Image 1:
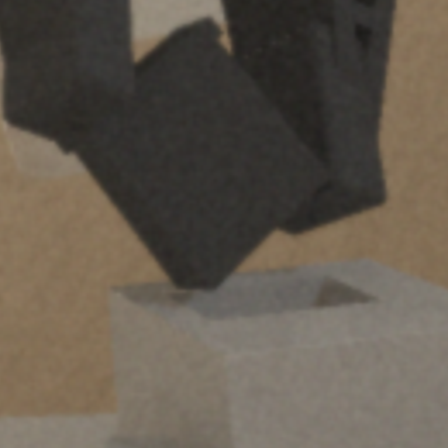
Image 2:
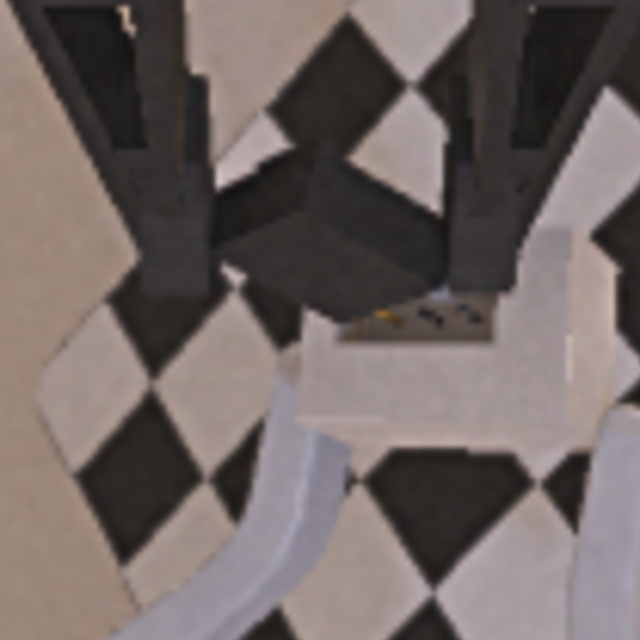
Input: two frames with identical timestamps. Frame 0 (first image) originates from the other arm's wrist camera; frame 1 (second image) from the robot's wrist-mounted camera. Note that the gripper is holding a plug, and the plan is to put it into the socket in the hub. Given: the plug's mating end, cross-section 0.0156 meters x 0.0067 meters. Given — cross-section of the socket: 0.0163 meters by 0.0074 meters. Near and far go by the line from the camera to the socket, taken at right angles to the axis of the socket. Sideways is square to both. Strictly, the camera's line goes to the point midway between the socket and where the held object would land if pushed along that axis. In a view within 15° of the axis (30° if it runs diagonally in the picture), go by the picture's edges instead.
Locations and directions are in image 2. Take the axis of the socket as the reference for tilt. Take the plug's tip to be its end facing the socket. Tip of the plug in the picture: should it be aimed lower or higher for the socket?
higher
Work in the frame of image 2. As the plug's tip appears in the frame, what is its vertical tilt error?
Tip tilted down
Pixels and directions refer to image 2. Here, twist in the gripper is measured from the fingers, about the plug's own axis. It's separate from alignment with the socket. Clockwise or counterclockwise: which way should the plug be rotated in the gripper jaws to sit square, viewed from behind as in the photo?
Counterclockwise
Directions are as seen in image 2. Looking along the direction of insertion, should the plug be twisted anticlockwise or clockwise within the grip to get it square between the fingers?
anticlockwise
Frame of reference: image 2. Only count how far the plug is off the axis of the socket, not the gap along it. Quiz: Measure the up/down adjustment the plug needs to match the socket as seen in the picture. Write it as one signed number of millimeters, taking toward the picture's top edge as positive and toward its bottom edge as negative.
-1.7 mm
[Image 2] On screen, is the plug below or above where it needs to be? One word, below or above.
above
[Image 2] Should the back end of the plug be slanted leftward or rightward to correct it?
It should be slanted rightward.
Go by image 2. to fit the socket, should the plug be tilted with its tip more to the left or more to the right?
left
